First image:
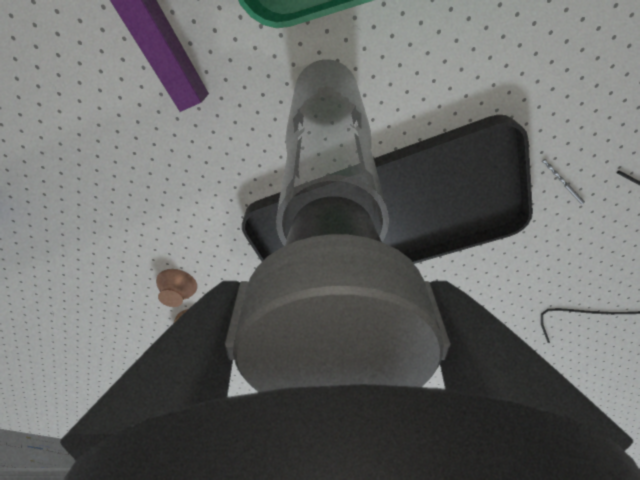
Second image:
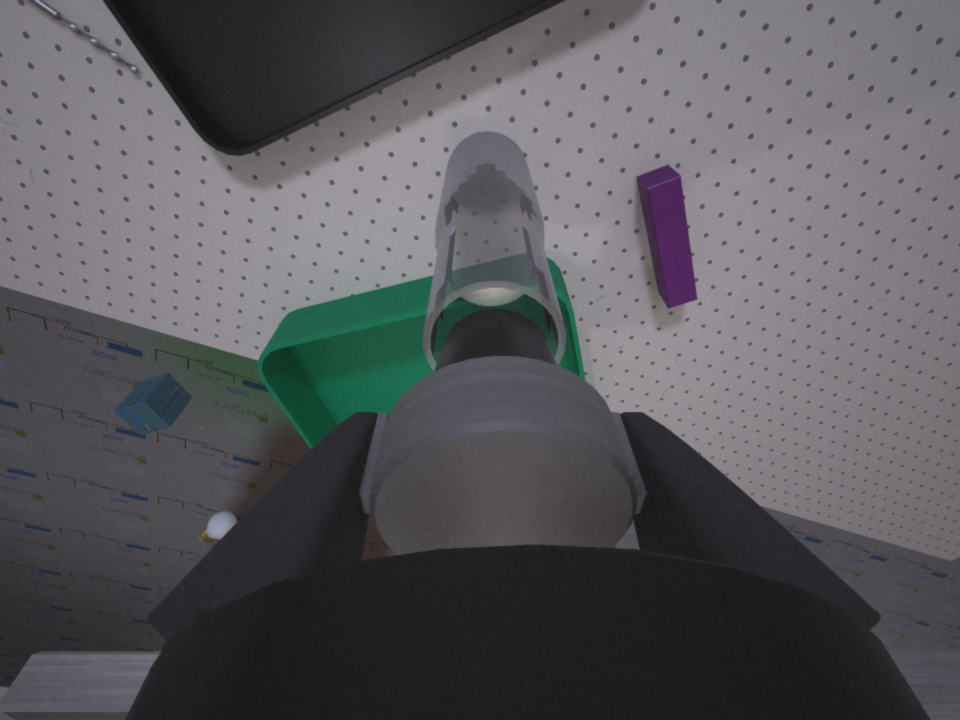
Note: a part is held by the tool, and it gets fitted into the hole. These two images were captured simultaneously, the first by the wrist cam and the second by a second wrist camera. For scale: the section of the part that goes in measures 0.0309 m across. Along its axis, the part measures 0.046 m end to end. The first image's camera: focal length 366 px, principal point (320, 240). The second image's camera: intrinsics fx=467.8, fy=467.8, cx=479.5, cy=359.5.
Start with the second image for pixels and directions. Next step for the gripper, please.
It's lined up and straight, so push it straight in.
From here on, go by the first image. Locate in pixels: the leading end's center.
(332, 231)
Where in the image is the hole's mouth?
(332, 225)
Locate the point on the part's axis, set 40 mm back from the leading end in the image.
(336, 339)
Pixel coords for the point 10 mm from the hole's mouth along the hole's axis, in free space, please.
(333, 245)
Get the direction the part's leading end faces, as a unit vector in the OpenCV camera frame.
[0.00, -0.61, 0.79]
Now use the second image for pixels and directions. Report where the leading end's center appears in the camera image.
(495, 353)
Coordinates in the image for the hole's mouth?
(494, 344)
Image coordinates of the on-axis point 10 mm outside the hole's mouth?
(495, 370)
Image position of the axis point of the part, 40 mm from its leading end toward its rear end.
(501, 489)
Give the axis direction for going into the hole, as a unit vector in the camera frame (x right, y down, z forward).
[0.00, -0.61, 0.80]
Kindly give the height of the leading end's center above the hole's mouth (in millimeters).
3.3 mm
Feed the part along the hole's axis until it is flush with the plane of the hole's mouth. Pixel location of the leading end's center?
(494, 345)
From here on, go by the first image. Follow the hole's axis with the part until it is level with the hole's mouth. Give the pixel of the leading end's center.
(332, 225)
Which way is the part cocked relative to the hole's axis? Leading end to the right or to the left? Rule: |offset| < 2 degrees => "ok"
ok
